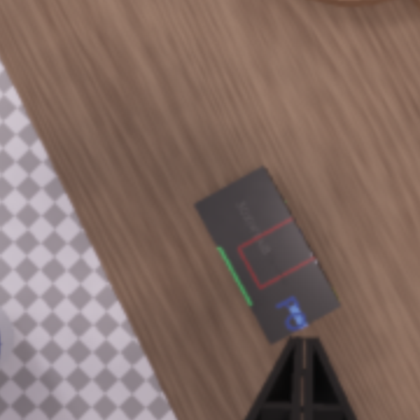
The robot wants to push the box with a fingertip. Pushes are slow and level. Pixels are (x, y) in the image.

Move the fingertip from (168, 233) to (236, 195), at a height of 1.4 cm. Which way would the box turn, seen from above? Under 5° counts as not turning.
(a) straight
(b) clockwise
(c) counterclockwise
b
